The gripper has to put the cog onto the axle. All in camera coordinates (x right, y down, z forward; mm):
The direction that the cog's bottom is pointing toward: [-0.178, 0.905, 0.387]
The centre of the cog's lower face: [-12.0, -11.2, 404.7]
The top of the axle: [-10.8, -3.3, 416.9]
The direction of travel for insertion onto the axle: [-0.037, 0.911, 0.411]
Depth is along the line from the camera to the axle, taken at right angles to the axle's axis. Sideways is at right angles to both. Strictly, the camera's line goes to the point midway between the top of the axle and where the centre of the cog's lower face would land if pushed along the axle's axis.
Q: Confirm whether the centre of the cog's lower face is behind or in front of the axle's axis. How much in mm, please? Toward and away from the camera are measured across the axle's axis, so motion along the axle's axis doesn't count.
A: 7.9 mm in front
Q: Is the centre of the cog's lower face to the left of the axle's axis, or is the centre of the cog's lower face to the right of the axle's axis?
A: Left
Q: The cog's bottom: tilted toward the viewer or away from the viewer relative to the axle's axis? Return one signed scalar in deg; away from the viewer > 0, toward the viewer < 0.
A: -1
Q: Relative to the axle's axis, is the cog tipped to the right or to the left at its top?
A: Right
